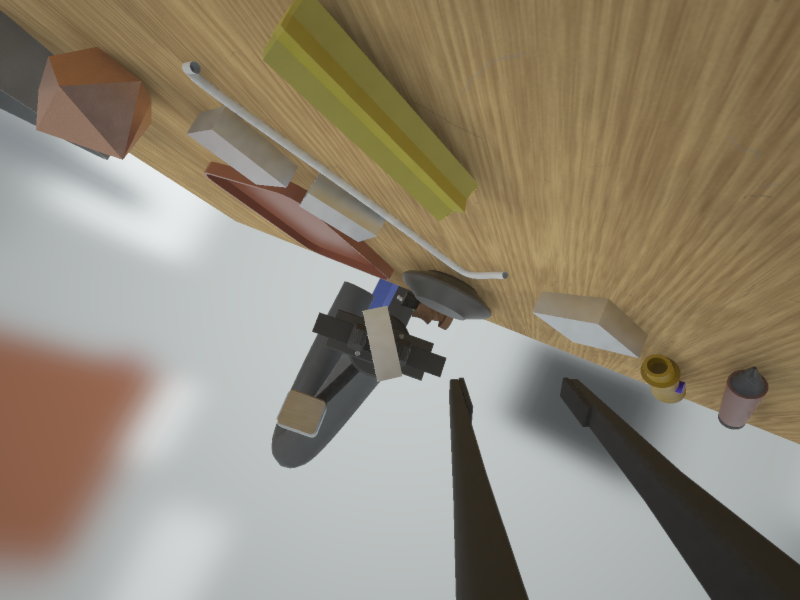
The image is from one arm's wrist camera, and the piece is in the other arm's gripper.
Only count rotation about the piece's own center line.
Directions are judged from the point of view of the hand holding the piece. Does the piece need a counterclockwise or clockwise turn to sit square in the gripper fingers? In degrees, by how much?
32 degrees counterclockwise
